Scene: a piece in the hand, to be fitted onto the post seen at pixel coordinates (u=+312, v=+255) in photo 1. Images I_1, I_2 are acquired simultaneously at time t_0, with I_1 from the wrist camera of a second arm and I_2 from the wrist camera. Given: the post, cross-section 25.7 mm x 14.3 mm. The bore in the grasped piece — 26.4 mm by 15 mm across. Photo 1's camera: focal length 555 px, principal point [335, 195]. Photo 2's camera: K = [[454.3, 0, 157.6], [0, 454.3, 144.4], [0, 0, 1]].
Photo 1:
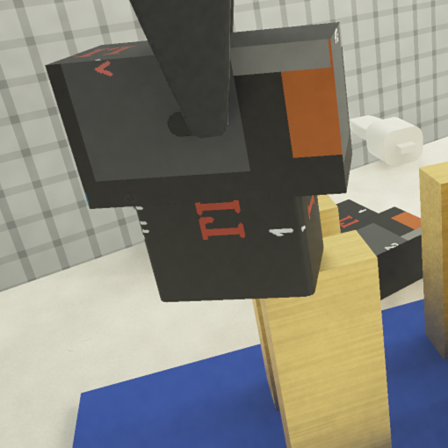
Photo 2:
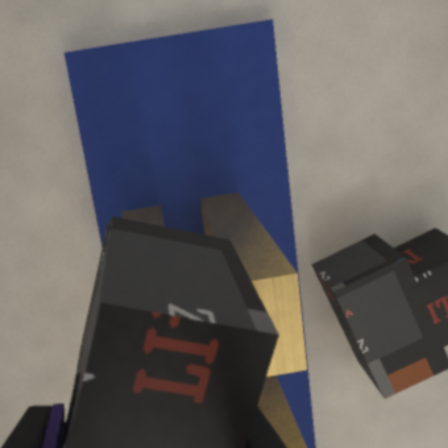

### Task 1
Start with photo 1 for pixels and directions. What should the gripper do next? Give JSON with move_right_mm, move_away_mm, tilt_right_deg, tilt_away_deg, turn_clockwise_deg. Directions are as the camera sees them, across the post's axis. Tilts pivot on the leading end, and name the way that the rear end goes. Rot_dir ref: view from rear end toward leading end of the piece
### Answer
{"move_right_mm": 14.9, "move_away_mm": 2.7, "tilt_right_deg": 0, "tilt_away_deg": 0, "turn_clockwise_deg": -22}
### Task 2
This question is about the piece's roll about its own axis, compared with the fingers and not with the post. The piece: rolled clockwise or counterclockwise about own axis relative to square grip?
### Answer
clockwise
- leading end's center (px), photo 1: [246, 272]
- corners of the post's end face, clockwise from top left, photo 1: [251, 254], [355, 230], [377, 257], [262, 286]
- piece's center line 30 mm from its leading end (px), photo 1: [221, 142]
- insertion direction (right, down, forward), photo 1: [0.10, 0.91, 0.41]
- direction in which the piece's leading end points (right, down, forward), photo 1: [0.10, 0.91, 0.40]
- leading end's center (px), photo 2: [139, 291]
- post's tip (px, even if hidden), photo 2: [152, 347]
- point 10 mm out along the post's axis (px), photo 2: [154, 377]
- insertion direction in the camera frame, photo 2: [-0.05, -0.20, 0.98]
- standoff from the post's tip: 0.3 mm
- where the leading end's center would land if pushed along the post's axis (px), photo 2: [139, 290]
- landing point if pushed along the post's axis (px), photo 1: [247, 273]
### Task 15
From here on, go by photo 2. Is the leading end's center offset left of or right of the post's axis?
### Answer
left
